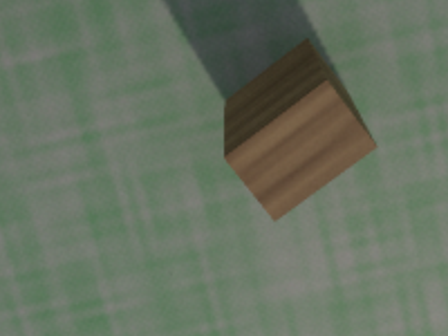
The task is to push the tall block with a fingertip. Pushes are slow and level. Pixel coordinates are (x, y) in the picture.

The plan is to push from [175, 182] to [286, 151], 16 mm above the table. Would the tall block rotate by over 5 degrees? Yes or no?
Yes
